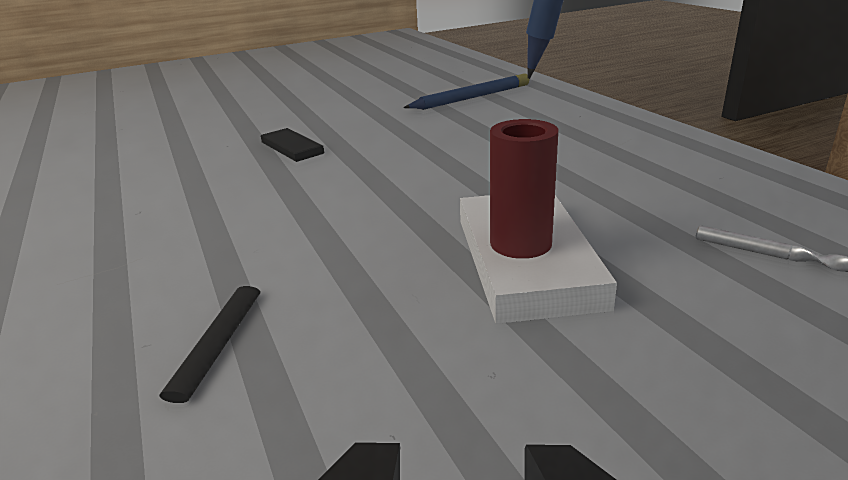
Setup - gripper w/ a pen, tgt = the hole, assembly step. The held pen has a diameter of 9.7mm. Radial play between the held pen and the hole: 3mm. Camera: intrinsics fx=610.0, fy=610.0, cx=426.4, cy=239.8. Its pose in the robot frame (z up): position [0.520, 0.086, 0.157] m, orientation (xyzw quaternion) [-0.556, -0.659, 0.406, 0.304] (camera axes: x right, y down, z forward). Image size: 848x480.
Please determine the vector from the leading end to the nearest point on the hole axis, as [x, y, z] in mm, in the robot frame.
[4.0, -0.9, 0.0]
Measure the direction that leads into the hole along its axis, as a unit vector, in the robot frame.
[0.00, 0.00, -1.00]
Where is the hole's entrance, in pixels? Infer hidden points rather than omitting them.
(524, 129)
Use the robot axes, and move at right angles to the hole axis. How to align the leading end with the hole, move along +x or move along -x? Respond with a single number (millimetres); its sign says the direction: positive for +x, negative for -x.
4.0
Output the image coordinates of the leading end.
(528, 78)
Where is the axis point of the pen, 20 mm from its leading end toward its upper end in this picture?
(542, 22)
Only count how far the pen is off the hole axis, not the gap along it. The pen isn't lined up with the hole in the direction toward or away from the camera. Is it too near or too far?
Too far
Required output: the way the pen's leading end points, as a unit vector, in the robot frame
[-0.06, -0.21, -0.97]
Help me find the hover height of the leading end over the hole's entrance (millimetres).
18.0 mm
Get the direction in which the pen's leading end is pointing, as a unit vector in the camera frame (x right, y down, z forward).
[-0.15, 0.81, 0.57]
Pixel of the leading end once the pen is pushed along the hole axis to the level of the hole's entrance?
(527, 126)
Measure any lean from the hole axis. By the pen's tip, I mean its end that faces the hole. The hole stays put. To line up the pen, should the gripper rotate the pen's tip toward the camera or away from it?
Rotate the tip 4.3° toward the camera.
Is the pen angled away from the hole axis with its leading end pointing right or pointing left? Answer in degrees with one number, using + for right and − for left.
-12.2
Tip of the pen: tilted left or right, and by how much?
Left by 12.2°
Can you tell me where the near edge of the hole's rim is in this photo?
(523, 136)
